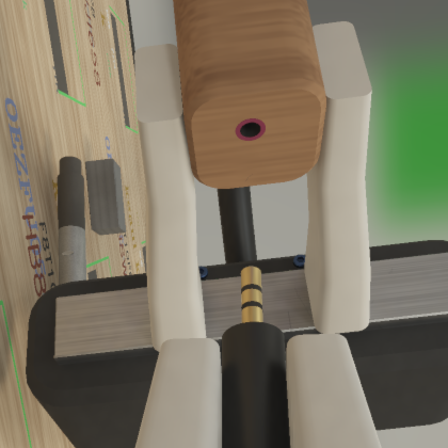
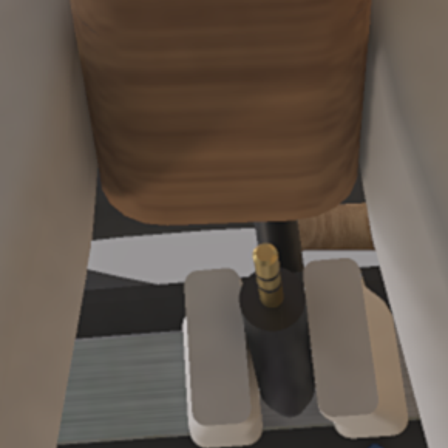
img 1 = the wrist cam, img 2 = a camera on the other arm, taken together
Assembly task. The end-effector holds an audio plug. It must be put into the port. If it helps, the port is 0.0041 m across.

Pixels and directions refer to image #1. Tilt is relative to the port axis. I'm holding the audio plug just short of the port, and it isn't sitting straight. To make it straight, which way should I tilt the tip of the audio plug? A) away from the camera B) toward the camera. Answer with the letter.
B
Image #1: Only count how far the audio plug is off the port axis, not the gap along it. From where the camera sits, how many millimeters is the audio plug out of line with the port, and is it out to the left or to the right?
3 mm, to the left
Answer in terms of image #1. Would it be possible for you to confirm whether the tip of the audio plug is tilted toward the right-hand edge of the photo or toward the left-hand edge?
It is tilted toward the right-hand edge.
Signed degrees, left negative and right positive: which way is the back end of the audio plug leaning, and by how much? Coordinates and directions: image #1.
-4°
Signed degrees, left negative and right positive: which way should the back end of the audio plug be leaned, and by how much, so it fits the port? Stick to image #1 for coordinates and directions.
+4°
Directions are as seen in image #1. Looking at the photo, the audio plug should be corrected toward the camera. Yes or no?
No
